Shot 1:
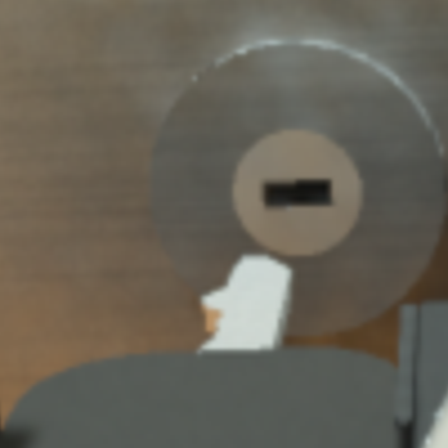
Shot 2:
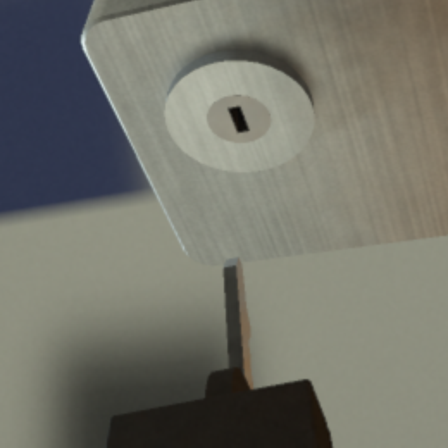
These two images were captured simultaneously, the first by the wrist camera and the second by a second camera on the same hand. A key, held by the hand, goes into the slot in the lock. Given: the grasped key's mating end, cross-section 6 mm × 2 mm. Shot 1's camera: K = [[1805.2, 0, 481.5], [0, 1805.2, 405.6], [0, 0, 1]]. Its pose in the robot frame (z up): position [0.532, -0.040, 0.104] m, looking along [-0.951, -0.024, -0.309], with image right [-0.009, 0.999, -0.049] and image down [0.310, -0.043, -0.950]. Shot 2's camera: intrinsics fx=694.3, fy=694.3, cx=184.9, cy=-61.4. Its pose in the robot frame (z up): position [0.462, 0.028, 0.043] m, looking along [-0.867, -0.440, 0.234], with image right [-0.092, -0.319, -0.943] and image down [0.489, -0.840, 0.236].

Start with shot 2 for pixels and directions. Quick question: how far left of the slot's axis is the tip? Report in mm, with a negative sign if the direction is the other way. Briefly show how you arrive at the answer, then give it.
Tip at [234, 262], slot at [238, 119]
Gap along the axis ≈ 29.8 mm
Pushed straight in, it lands at [239, 119]
Its miss has a component of 0.3 px right
Scale that way ≈ 5.37 px/mm
Offset = 0.3 / 5.37 = 0.1 mm
Answer: -0.1

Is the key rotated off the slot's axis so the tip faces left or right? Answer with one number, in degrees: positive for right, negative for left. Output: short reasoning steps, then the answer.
Tip at [234, 262]
10 mm back along its center line: [238, 325]
If it were straight, that would be at [231, 327]
The difference has a component of 6.8 px right
At about 7.34 px/mm, that's 6.8 / 7.34 = 0.9 mm
Its back end leans asin(0.9 / 10) = 5° that way, so its tip points left
Answer: -5

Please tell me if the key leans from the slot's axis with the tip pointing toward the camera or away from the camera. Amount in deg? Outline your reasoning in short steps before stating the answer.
Tip at [234, 262]
10 mm back along its center line: [238, 325]
If it were straight, that would be at [231, 327]
The difference has a component of 2.4 px toward the camera
At about 4.37 px/mm, that's 2.4 / 4.37 = 0.5 mm
Its back end leans asin(0.5 / 10) = 3° that way, so its tip points away from the camera
Answer: away, 3°

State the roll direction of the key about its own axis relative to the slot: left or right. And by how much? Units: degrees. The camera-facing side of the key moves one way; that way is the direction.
right, 1°

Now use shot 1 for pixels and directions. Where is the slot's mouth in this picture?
[297, 193]

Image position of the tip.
[255, 269]

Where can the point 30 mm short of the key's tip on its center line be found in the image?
[210, 430]

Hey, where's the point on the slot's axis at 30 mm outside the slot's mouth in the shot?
[256, 269]

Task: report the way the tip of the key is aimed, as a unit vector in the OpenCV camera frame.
[-0.02, -0.41, 0.91]

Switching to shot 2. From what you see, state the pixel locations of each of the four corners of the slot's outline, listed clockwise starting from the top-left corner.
[227, 107], [240, 105], [250, 130], [237, 133]

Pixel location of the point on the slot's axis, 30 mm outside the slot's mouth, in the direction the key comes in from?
[233, 262]

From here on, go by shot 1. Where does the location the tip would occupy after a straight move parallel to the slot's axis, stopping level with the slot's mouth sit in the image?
[296, 193]

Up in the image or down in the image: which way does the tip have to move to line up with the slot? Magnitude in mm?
0.0 mm

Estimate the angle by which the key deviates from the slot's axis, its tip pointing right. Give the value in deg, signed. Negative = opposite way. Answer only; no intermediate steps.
-2

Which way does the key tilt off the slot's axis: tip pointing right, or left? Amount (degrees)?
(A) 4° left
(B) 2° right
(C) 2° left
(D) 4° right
C
